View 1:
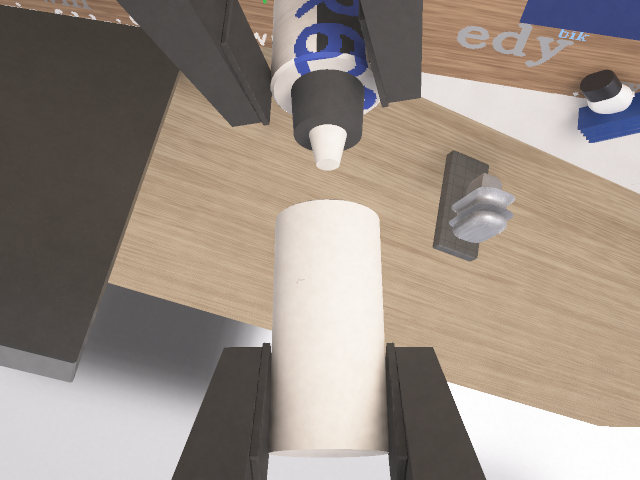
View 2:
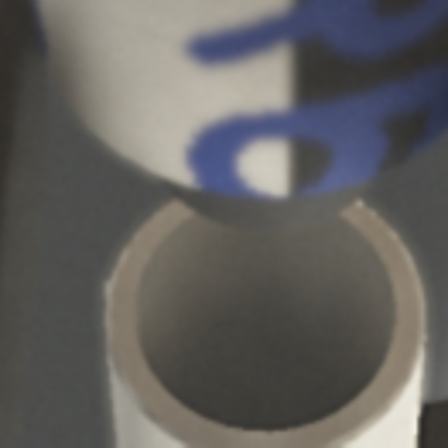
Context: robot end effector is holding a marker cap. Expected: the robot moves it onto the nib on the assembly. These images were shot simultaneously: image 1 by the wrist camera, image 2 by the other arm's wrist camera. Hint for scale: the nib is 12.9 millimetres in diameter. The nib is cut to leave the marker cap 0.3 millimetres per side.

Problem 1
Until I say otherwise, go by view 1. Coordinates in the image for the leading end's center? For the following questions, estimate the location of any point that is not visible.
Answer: x=327, y=221

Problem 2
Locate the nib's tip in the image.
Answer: x=327, y=164

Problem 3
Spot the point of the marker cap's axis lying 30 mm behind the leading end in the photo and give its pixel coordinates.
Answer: x=328, y=415

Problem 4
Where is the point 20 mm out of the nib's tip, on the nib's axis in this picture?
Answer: x=328, y=278

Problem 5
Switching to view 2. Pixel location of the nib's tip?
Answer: x=267, y=191

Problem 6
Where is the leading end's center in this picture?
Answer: x=265, y=307

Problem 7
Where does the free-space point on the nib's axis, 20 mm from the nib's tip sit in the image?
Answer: x=265, y=399

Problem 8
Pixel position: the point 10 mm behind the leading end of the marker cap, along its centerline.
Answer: x=265, y=405

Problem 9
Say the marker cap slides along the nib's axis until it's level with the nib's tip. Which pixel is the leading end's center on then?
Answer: x=266, y=193

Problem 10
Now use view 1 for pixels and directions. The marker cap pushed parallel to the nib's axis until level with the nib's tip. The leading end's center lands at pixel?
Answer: x=327, y=164

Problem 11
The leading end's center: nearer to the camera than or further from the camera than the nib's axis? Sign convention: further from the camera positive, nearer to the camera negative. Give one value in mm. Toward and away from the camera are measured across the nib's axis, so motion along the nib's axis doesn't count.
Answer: -0.1
